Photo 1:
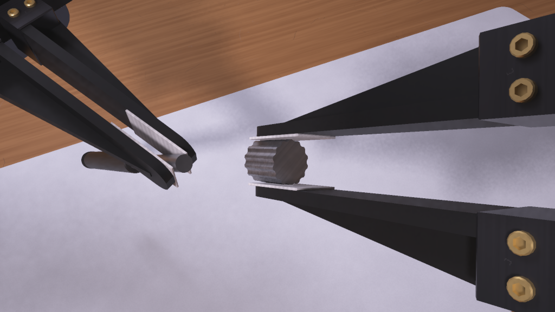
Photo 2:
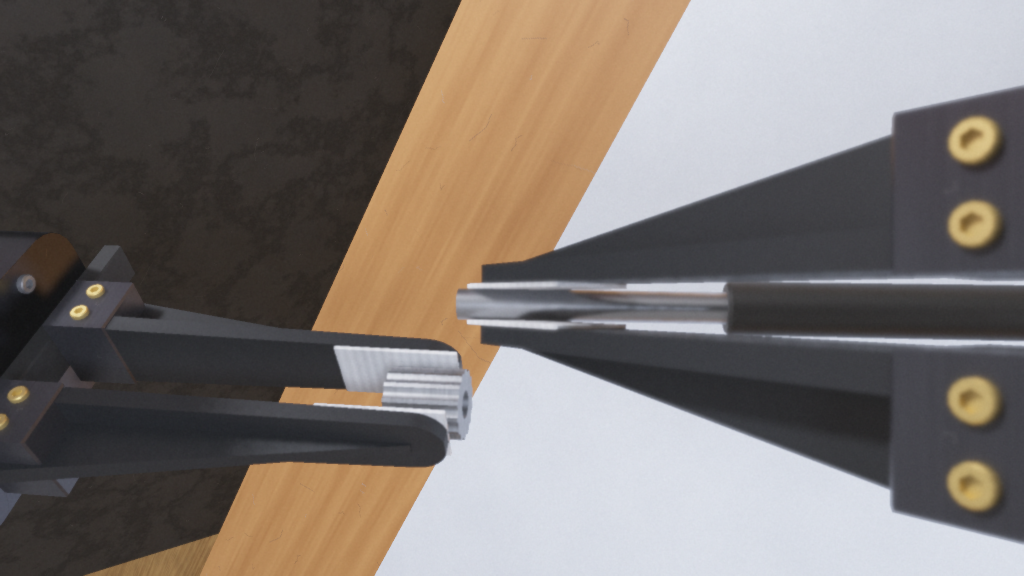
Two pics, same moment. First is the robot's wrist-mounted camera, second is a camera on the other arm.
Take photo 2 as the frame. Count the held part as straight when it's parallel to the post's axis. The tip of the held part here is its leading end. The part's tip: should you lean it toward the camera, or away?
away
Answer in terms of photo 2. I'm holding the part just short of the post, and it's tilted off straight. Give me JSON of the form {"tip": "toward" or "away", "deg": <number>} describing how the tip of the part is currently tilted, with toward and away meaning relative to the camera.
{"tip": "toward", "deg": 1.9}
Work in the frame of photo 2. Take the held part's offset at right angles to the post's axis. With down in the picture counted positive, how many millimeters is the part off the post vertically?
22.8 mm
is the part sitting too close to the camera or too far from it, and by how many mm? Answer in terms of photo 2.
too far from the camera, 23.6 mm
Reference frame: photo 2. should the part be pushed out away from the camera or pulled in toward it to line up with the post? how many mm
pulled in toward the camera, 23.6 mm
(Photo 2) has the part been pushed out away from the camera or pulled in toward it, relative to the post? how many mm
pushed out away from the camera, 23.6 mm
